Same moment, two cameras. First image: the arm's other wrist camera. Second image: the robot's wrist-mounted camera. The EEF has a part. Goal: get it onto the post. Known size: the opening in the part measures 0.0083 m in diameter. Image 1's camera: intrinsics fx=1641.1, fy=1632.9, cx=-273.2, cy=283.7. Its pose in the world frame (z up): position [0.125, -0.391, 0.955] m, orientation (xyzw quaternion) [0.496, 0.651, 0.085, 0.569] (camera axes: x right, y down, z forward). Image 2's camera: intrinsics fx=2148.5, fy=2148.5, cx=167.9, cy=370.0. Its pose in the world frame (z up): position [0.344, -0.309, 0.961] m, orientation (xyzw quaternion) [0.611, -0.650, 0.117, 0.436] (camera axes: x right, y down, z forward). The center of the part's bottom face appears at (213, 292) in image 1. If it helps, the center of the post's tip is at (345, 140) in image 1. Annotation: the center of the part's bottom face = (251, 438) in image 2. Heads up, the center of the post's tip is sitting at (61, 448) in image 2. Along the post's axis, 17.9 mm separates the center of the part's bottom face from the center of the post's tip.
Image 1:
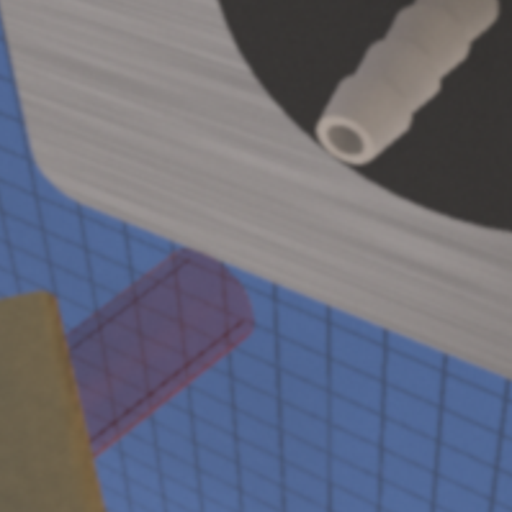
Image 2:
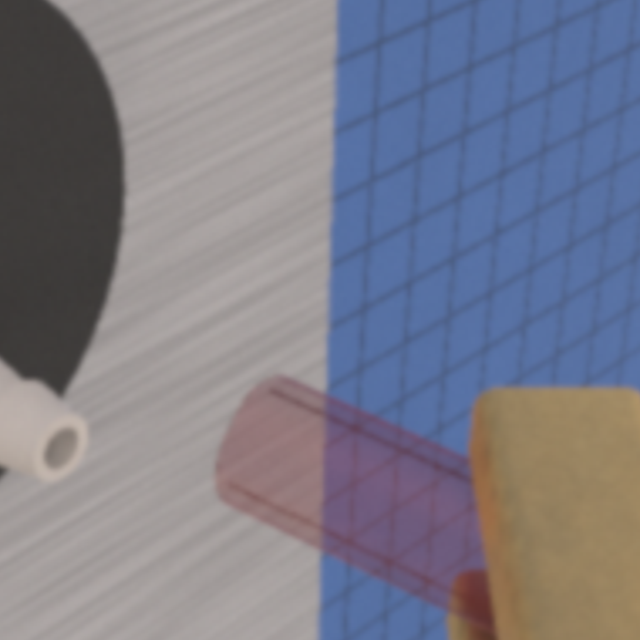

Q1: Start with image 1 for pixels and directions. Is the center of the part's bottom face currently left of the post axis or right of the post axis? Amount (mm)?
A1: 0.5 mm left
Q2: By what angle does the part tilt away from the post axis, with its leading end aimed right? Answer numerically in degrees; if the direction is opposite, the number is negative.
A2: 11
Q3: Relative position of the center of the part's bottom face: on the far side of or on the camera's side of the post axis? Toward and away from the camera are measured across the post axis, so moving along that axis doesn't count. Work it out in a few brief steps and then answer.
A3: Image 1: leading end at (213, 292), post at (345, 140)
Image 2: leading end at (251, 438), post at (61, 448)
Let g be the gap along the axis, d the offset away from image 1's camera, and s the offset to the right in image 1
s ≈ -0.5 mm
In image 1 it looks 19.5 mm out along the axis: 0.8 g + 0.6 d = 19.5
In image 2 it looks -8.3 mm across the axis (down is positive): -0.93 d + 0.36 s = -8.3
Solving: g = 17.8 mm, d = 8.7 mm
Answer: far side
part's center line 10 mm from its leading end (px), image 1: (142, 347)
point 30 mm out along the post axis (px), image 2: (329, 606)
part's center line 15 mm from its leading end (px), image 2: (417, 515)
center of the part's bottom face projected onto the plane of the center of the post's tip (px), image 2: (95, 352)
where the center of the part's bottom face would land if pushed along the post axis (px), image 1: (308, 177)
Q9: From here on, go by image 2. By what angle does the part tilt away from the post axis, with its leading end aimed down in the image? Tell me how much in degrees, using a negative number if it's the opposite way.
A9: 4
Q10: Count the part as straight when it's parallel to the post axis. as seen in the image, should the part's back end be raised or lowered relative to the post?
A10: it should be lowered.
